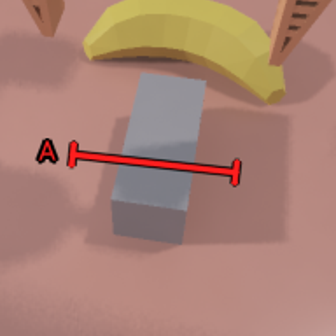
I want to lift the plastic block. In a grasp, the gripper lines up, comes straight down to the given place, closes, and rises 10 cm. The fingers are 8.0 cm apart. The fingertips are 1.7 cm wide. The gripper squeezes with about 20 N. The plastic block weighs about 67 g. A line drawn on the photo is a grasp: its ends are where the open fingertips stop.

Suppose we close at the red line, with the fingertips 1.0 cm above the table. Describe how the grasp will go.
It's held firmly, and lifts cleanly.
